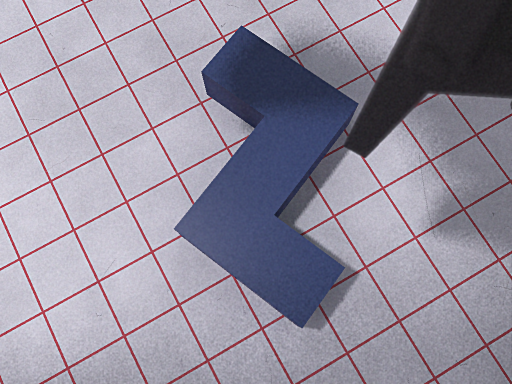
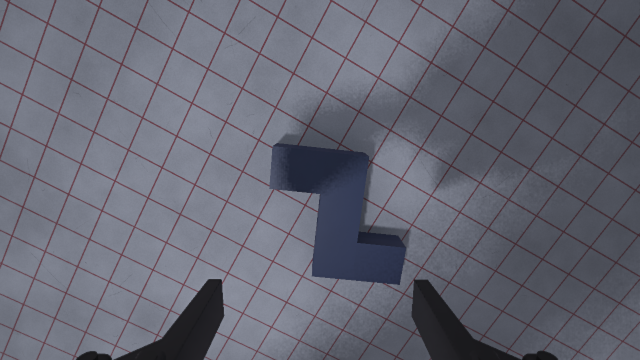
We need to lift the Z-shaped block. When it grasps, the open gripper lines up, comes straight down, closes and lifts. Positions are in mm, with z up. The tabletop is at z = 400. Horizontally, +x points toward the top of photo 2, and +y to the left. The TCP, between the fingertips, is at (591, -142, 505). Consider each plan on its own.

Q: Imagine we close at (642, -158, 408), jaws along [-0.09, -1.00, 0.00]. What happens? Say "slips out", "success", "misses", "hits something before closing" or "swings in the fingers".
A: hits something before closing

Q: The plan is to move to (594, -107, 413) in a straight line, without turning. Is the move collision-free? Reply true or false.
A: false

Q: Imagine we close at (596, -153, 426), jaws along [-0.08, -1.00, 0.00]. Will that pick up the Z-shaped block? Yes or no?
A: No

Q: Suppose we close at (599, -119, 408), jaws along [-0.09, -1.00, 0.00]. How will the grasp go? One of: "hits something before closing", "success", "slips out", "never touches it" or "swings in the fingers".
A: hits something before closing

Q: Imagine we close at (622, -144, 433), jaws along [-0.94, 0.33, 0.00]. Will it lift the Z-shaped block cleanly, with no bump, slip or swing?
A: No.

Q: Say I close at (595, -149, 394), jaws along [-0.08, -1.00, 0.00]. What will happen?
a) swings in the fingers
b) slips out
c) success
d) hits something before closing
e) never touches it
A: d

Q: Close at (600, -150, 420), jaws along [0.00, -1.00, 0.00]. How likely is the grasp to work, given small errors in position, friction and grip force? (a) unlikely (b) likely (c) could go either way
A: c

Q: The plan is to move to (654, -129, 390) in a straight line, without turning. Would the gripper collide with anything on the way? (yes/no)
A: yes
